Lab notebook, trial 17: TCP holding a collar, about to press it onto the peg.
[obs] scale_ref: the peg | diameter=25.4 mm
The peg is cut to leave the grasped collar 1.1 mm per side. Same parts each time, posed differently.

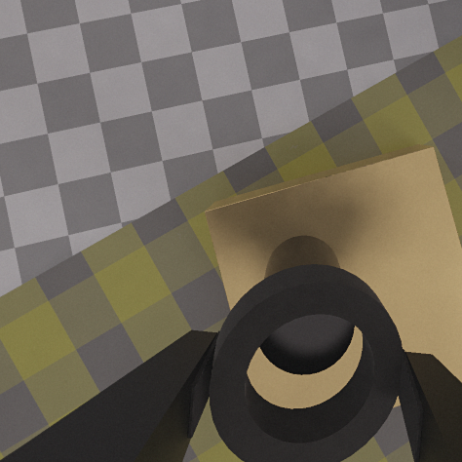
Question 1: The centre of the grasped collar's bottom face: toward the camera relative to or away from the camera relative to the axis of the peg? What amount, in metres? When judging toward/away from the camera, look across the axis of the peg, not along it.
0.0019 m away

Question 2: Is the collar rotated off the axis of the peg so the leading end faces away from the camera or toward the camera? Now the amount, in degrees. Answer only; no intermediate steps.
5 degrees toward

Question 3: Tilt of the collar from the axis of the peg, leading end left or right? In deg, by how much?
7 degrees left

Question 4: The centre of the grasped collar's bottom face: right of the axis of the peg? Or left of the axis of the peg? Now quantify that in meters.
0.0001 m left

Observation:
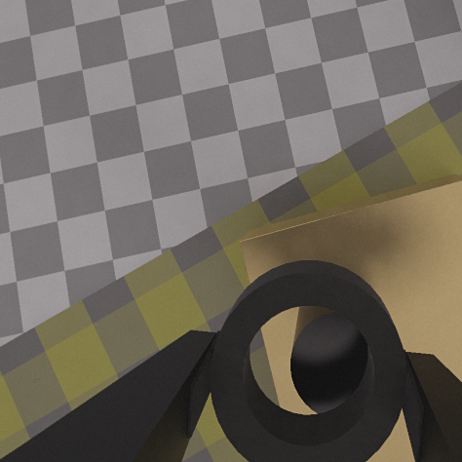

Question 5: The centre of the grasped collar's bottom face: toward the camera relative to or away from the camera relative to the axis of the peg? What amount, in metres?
0.0067 m toward

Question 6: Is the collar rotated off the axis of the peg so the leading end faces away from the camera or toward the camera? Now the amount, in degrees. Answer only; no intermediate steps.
0 degrees

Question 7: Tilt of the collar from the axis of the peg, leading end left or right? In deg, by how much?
2 degrees left

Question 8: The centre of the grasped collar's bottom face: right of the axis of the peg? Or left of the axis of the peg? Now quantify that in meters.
0.0077 m left

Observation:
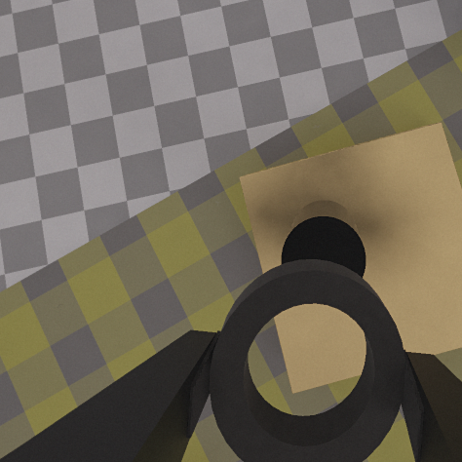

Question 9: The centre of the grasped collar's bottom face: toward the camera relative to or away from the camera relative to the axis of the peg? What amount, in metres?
0.0138 m away

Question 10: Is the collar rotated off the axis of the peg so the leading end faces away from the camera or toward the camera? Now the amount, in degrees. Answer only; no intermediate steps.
2 degrees away

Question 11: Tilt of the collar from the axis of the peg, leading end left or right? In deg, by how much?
7 degrees left

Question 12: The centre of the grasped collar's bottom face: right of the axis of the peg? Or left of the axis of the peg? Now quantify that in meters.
0.0026 m left

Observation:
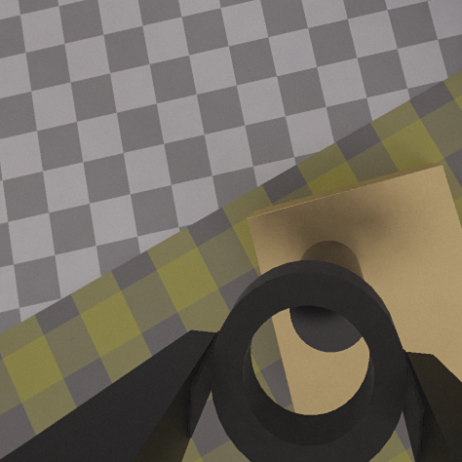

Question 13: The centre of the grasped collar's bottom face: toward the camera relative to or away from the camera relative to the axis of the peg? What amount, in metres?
0.0032 m toward

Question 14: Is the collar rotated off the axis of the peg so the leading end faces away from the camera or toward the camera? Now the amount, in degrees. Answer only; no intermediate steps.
0 degrees

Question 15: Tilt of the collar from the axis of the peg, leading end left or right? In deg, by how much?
0 degrees

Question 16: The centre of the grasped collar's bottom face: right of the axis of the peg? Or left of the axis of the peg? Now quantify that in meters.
0.0051 m left

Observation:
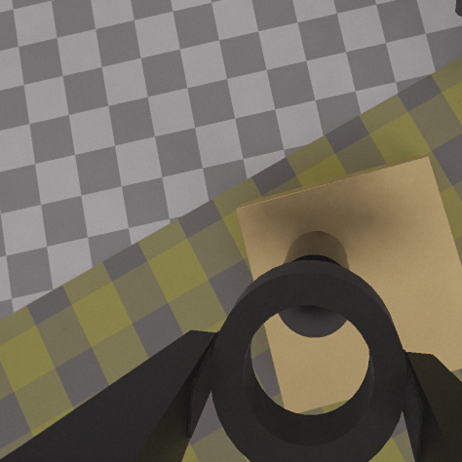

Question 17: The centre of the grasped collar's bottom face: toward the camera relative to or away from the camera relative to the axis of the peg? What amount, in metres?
0.0000 m

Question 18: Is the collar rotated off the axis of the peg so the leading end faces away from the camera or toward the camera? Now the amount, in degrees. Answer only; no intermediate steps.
0 degrees

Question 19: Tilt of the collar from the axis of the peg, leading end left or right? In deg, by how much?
0 degrees

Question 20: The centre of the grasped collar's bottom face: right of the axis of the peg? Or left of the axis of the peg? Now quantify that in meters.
0.0000 m

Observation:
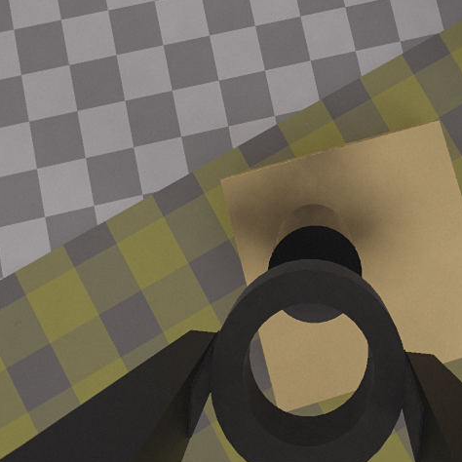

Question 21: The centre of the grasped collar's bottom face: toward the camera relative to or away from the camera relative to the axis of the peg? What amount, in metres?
0.0132 m away

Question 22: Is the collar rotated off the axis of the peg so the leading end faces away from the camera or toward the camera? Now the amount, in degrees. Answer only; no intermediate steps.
3 degrees away

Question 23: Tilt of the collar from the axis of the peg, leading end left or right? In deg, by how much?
0 degrees

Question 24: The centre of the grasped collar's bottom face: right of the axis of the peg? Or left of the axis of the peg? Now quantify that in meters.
0.0018 m left

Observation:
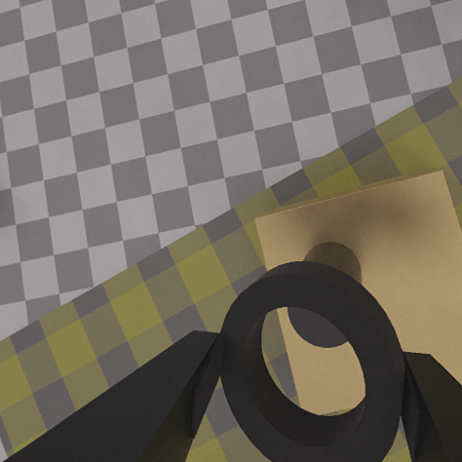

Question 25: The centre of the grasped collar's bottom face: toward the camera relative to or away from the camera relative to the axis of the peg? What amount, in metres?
0.0064 m toward

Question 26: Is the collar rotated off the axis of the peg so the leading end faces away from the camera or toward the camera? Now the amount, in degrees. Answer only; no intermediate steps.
4 degrees toward

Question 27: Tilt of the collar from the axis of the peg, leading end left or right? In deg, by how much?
13 degrees right
